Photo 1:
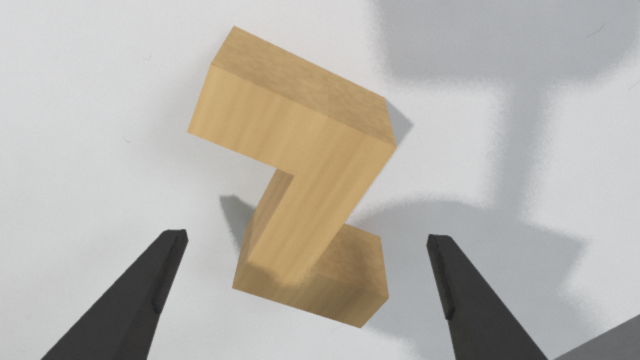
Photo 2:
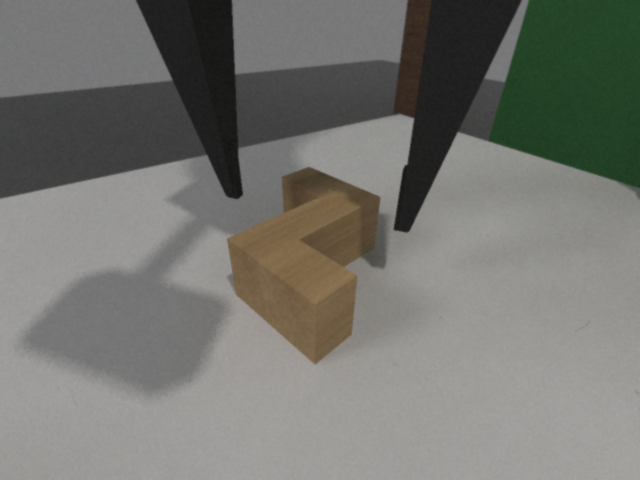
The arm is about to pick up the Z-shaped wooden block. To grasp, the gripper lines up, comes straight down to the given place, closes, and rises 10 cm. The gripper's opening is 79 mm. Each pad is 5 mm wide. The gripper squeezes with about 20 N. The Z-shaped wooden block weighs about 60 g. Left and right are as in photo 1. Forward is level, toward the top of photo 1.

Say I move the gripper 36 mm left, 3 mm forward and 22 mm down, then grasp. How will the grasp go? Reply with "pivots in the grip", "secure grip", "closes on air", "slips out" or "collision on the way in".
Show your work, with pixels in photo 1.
Open fingertips: (105, 186) and (319, 190)
Their height above the table: 10 mm
Way in: a finger hits the Z-shaped wooden block at (323, 227).
Answer: collision on the way in
